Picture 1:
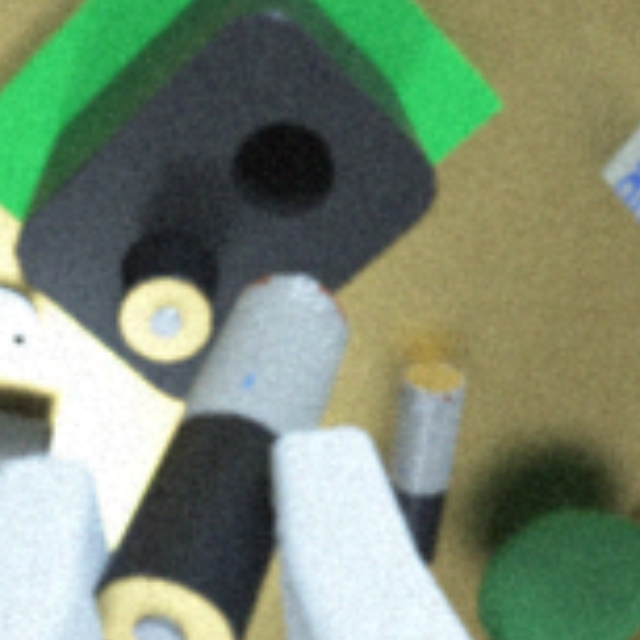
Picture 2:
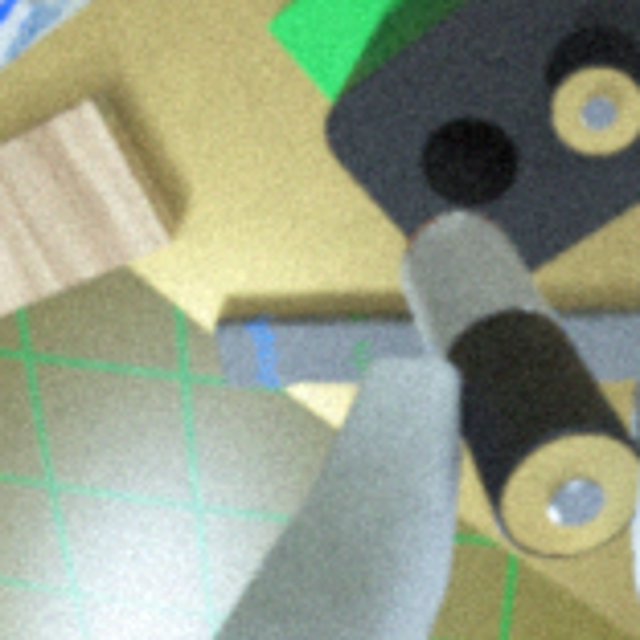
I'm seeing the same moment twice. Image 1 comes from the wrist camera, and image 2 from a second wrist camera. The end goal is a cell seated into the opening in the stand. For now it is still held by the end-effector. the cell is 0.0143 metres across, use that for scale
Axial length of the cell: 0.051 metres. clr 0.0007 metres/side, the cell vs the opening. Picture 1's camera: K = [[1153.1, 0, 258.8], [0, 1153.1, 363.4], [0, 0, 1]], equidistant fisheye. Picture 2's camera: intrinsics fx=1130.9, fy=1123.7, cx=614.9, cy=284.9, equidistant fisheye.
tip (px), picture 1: [291, 324]
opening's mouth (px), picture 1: [283, 171]
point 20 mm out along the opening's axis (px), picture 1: [291, 222]
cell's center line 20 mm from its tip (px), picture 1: [249, 425]
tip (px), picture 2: [455, 264]
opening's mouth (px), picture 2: [469, 162]
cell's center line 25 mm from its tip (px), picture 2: [504, 360]
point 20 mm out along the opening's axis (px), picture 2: [458, 219]
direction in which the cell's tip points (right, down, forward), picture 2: [-0.32, -0.42, 0.85]
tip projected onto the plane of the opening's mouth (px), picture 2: [479, 138]
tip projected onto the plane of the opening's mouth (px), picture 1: [275, 198]
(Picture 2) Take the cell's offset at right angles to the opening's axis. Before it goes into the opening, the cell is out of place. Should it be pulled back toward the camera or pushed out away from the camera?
Pushed out
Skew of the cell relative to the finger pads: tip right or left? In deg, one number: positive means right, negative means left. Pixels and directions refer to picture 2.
-17
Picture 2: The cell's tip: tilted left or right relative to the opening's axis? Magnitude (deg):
16° left
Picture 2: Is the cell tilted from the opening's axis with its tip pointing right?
no
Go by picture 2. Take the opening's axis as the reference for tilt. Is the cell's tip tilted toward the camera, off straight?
No.
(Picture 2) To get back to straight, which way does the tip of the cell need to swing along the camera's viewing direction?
Toward the camera
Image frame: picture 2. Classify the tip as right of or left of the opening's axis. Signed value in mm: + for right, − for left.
0.8
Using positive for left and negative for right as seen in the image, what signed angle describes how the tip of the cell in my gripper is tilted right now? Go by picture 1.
-17°
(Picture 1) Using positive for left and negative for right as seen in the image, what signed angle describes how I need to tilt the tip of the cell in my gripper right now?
17°
